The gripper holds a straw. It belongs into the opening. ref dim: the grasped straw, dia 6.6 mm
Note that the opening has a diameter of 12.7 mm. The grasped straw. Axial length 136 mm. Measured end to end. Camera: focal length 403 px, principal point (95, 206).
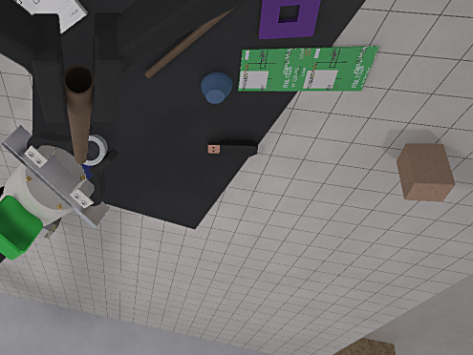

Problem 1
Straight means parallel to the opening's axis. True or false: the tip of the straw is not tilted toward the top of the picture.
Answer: True
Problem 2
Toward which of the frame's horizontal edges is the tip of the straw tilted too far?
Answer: Toward the bottom edge
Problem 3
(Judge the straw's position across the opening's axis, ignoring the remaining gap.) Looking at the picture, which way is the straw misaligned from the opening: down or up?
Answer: Down
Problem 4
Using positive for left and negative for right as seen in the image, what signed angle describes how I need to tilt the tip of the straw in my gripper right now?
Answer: -6.3°
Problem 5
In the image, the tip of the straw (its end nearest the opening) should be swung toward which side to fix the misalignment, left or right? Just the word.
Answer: right
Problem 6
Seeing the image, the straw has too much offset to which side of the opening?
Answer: The left
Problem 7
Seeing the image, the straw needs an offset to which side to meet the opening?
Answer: The right
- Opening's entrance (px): (90, 150)
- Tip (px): (80, 158)
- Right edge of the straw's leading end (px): (86, 158)
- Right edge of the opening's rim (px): (100, 150)
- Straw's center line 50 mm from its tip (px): (80, 143)
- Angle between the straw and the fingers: 11.0°
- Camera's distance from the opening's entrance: 25.7 cm
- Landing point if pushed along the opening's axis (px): (86, 153)
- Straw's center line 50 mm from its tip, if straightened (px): (67, 167)
